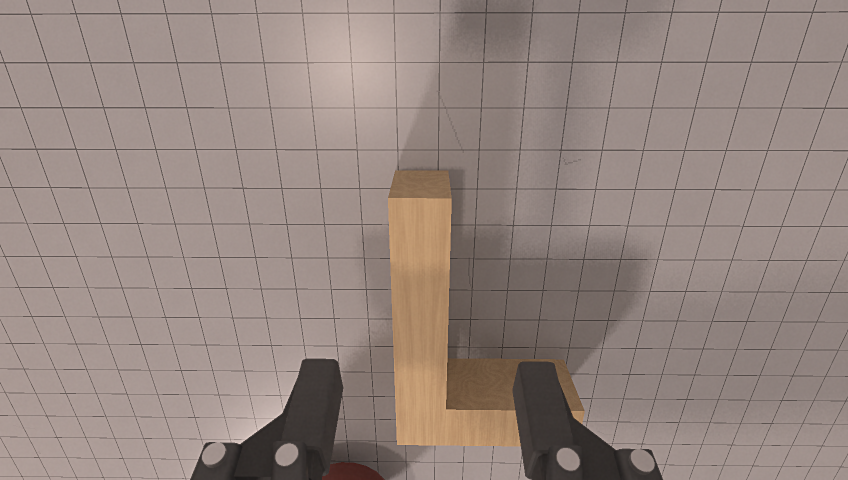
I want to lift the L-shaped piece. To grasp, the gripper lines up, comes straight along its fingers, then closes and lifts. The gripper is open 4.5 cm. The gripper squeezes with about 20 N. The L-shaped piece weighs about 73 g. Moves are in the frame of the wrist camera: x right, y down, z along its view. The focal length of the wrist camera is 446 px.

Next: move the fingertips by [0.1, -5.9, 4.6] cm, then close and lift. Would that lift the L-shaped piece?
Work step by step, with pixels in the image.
Open fingertips: [367, 173] and [491, 175]
Their height above the table: 1.7 cm
Way in: clear.
The fingers overlap it by 1.8 cm from their tips.
Width at the pads: 2.1 cm
Once gripped, the pads press on it head-on.
Weight: about 73 g
Center of mass: [452, 345]
The pads can hold that.
Answer: Yes.

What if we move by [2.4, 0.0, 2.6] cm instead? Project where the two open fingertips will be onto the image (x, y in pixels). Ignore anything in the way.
[430, 349] and [573, 351]

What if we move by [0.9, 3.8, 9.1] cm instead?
[396, 396] and [493, 397]

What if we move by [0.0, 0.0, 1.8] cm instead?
[352, 356] and [502, 358]

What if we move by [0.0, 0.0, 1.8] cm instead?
[352, 356] and [502, 358]

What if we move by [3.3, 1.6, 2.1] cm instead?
[462, 404] and [610, 406]

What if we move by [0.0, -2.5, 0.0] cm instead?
[341, 277] and [514, 279]

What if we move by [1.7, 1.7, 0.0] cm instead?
[408, 440] and [581, 443]
